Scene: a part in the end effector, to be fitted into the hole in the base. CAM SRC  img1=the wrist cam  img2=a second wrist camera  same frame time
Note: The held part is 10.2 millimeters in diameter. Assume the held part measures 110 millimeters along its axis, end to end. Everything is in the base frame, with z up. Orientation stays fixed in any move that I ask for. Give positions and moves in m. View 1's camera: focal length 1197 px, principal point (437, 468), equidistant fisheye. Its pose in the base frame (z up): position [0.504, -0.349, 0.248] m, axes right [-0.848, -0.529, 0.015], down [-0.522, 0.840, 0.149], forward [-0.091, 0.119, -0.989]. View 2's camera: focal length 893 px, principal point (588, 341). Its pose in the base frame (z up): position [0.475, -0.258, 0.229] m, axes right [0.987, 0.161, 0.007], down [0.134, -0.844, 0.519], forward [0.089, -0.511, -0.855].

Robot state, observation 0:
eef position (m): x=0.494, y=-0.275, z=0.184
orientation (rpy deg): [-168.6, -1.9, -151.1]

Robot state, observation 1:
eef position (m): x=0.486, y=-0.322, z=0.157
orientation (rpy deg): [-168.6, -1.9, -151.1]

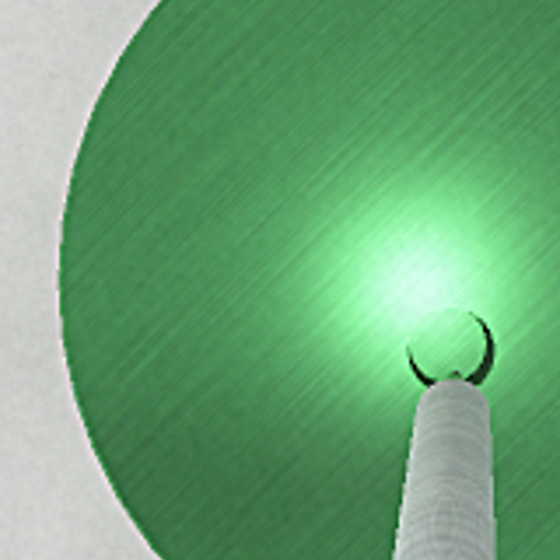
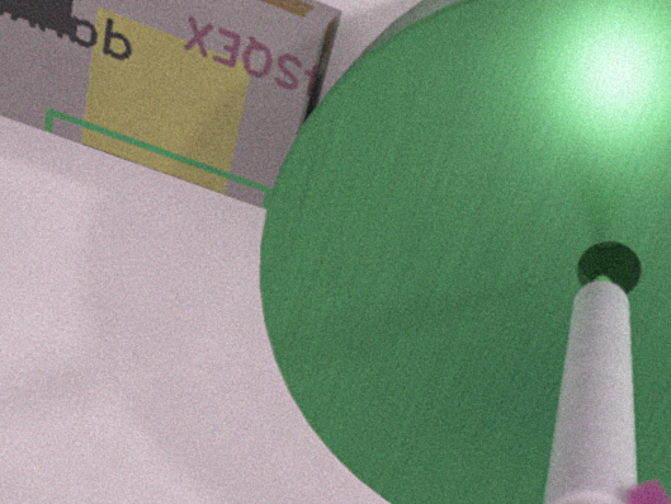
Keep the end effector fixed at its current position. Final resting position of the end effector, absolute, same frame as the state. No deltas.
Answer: x=0.486, y=-0.322, z=0.157
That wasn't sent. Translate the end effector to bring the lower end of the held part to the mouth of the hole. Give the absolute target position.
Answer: x=0.488, y=-0.324, z=0.149
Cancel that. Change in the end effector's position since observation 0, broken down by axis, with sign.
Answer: x=-0.008, y=-0.047, z=-0.027
